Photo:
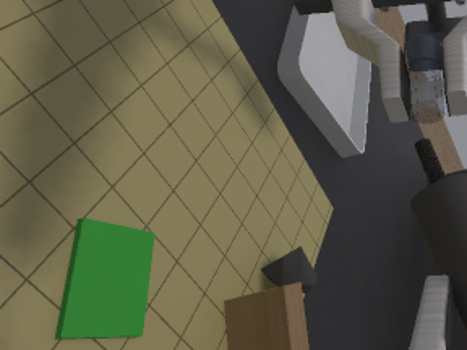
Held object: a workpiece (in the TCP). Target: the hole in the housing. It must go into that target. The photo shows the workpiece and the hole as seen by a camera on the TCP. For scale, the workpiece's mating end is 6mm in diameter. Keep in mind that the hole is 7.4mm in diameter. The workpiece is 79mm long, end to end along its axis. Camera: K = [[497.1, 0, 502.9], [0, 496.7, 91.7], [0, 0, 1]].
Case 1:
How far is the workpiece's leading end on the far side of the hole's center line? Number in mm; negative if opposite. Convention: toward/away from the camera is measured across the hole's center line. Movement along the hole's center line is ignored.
-2
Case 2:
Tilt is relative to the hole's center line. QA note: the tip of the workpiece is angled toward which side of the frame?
Left
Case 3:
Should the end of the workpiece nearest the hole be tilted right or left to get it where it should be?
right
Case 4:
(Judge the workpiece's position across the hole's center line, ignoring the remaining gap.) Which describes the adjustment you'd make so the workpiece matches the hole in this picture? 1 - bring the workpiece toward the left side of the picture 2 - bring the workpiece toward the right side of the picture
2
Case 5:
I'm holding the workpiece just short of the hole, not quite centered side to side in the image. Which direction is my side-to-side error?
Leftward.
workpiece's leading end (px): [421, 142]
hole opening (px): [428, 115]
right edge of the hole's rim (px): [438, 115]
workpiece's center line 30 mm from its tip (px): [454, 219]
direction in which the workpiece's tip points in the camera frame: [-0.43, -0.78, 0.46]
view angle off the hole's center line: 61 deg
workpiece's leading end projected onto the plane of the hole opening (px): [419, 114]
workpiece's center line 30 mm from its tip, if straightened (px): [427, 227]
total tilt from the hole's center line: 17 deg
